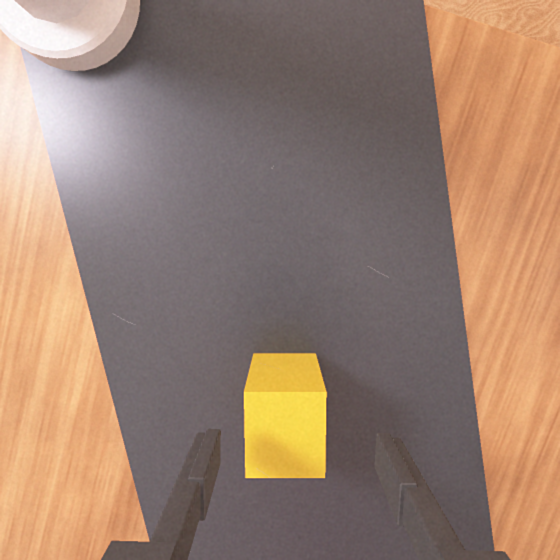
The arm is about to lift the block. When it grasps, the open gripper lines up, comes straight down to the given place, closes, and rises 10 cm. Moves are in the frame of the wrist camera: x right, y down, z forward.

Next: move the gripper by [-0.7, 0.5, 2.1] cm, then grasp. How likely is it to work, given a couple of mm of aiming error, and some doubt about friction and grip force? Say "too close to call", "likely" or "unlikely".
too close to call
